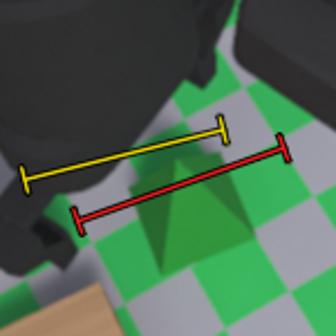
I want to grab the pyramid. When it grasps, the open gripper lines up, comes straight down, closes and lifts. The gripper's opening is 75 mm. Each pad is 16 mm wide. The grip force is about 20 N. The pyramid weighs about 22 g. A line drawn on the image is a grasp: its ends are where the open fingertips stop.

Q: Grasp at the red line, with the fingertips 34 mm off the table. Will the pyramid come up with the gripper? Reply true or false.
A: true
